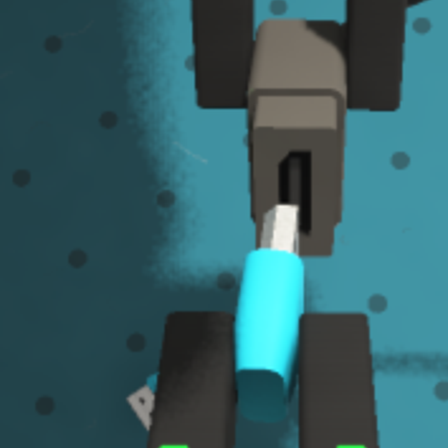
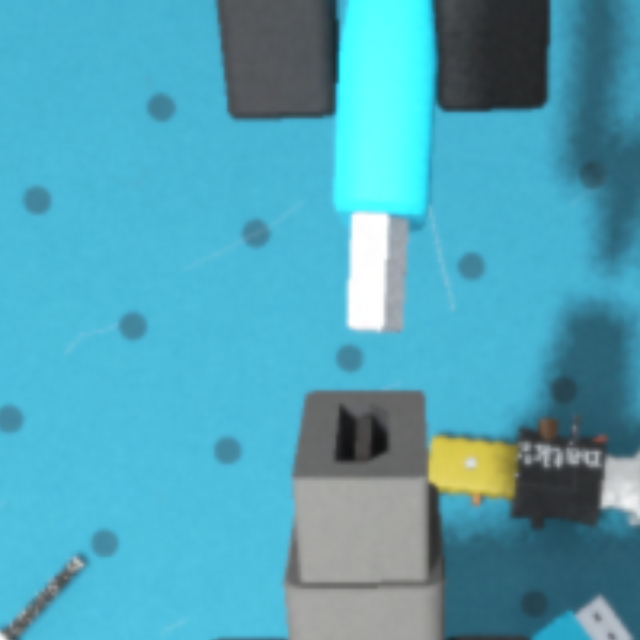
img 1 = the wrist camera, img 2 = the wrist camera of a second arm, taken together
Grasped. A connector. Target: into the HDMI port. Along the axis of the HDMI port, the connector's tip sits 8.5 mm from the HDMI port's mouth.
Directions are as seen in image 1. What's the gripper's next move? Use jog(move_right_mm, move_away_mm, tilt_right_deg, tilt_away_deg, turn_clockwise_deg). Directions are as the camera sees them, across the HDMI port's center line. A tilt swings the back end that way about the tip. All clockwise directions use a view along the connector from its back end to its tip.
jog(1.4, -1.9, 3, -18, 0)
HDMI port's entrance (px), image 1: [294, 195]
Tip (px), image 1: [282, 237]
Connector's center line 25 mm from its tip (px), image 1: [262, 388]
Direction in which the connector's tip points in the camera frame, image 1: [0.09, -0.87, 0.49]
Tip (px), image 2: [376, 331]
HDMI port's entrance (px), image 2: [363, 430]
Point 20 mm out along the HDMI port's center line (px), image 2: [354, 196]
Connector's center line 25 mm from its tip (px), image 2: [392, 7]
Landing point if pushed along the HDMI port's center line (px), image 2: [379, 423]
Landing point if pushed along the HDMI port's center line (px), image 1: [284, 205]

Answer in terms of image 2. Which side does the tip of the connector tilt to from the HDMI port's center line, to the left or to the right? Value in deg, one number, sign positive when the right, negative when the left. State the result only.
-5

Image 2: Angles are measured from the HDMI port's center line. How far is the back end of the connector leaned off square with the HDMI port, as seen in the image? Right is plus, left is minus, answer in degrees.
5°
